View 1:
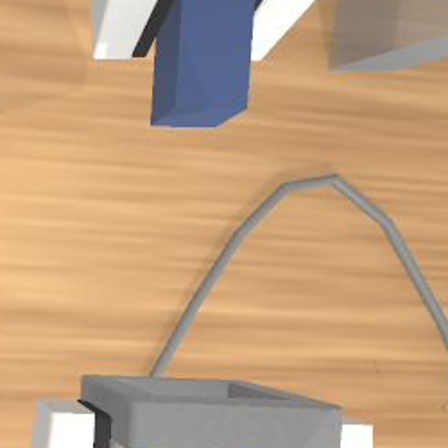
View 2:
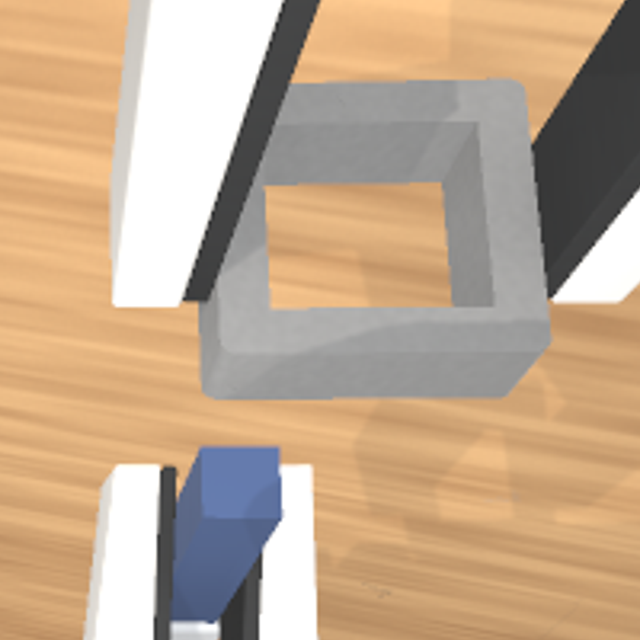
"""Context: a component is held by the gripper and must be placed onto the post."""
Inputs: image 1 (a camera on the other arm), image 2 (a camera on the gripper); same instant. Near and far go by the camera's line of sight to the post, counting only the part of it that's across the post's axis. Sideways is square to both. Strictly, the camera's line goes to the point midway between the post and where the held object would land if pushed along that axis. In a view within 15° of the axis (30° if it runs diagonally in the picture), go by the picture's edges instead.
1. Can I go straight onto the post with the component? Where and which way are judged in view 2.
Yes. It's lined up and straight, so guide it straight on.
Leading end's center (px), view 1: (194, 387)
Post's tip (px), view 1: (196, 118)
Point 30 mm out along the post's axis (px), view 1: (177, 403)
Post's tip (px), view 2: (241, 482)
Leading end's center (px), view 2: (345, 270)
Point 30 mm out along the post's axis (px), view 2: (374, 232)
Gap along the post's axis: 0.028 m
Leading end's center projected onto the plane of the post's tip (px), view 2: (228, 494)
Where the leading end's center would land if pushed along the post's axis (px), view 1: (213, 115)
